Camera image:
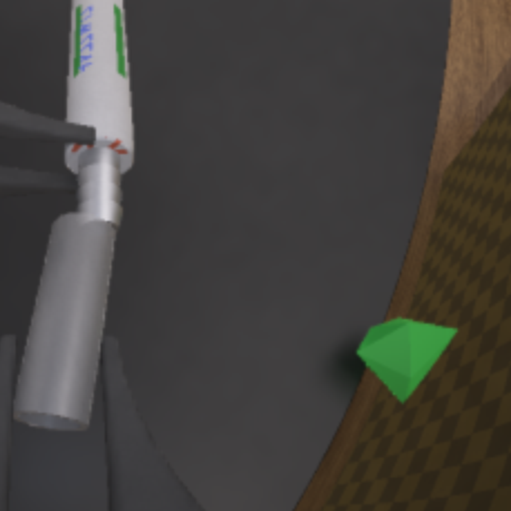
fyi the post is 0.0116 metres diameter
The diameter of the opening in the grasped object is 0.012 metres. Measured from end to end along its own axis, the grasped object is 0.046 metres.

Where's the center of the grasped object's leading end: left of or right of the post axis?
Left

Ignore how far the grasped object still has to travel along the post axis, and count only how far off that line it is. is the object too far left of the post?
yes

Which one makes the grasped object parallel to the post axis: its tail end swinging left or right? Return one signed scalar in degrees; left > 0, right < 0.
-7

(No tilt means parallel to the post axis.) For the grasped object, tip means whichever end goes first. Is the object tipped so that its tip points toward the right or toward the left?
Its tip points toward the right.

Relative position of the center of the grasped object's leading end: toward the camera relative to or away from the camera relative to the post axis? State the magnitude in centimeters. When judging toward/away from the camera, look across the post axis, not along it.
Toward, 0.15 cm

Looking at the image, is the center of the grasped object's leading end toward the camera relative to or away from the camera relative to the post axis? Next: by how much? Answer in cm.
Toward, 0.15 cm

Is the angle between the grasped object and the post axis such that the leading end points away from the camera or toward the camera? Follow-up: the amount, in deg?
Away, 4°

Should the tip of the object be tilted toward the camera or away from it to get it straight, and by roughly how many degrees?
Toward the camera, 4°

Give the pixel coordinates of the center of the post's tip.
(99, 229)

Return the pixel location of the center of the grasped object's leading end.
(83, 230)

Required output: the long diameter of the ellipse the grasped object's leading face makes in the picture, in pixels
63 px

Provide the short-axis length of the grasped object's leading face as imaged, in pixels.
34 px

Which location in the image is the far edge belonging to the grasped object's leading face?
(83, 246)

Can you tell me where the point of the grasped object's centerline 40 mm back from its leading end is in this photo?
(54, 393)

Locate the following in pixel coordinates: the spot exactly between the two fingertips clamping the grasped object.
(58, 340)

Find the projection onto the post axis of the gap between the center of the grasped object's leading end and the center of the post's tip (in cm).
0.11 cm

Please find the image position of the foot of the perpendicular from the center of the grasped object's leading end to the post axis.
(99, 233)

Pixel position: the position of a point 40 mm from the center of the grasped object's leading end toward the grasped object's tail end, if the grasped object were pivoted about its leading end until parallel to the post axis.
(78, 397)

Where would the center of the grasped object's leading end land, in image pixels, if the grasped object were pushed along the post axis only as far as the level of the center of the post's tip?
(83, 226)
